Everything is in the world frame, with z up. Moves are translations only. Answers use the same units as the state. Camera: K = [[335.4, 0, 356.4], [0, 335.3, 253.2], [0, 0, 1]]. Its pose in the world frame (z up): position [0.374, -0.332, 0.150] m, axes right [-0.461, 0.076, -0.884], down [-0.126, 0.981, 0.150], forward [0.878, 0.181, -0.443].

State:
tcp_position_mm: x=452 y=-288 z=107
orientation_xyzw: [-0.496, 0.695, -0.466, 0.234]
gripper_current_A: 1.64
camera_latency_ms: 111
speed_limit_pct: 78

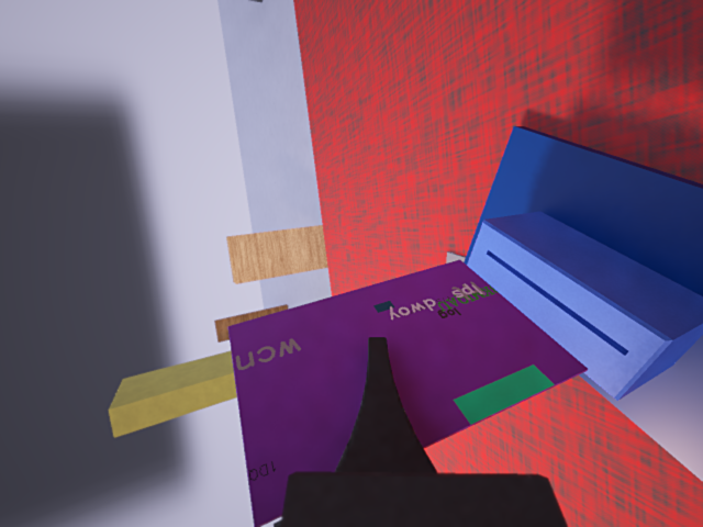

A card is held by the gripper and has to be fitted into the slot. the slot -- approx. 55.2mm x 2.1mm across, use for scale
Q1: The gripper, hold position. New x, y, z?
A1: x=452 y=-288 z=107

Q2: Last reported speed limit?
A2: 78%
